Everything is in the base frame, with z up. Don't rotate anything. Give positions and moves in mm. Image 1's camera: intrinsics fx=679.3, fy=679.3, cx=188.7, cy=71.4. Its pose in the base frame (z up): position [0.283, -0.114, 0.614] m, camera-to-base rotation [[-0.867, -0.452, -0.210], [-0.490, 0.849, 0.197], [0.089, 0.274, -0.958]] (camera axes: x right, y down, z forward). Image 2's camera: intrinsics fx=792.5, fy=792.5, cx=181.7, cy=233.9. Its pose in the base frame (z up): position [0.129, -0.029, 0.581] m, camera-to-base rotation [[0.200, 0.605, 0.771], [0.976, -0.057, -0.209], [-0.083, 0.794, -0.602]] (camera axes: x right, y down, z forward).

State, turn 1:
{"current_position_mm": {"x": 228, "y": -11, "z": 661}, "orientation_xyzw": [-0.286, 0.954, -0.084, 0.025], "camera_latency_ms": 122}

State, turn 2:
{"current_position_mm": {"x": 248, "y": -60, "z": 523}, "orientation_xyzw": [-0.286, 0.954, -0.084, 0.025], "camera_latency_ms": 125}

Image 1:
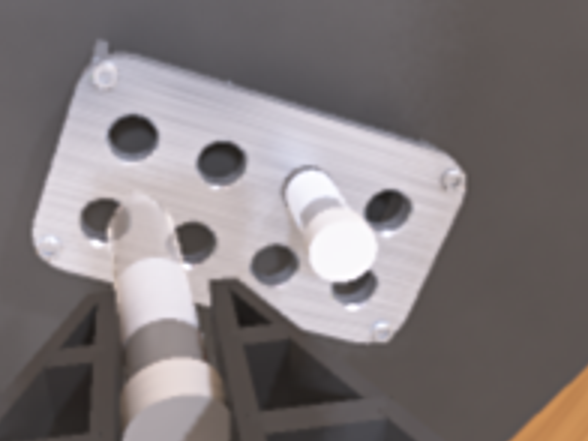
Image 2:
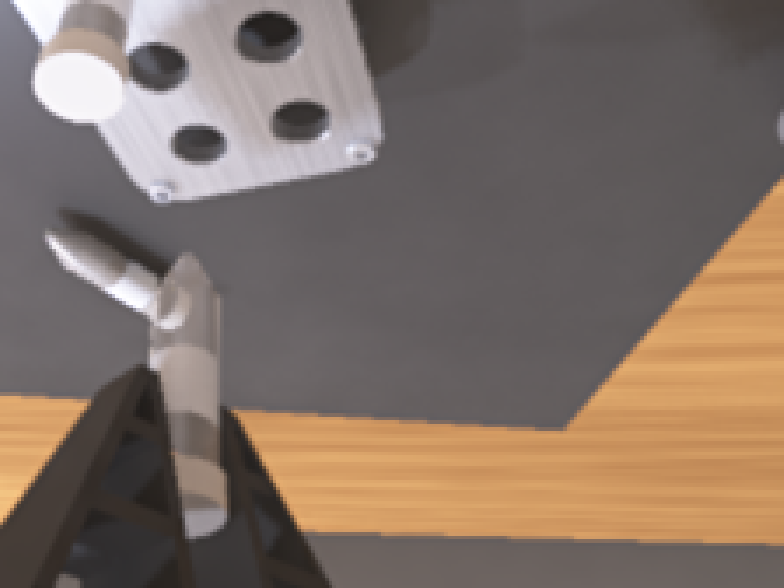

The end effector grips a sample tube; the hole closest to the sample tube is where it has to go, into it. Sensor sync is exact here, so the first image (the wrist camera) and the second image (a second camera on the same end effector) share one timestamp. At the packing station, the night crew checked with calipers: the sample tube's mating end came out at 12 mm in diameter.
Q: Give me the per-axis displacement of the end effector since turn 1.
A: {"x": 20, "y": -49, "z": -138}
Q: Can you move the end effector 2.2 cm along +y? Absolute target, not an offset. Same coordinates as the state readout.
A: {"x": 248, "y": -38, "z": 523}
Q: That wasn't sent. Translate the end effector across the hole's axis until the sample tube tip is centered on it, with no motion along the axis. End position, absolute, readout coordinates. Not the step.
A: {"x": 248, "y": -60, "z": 523}
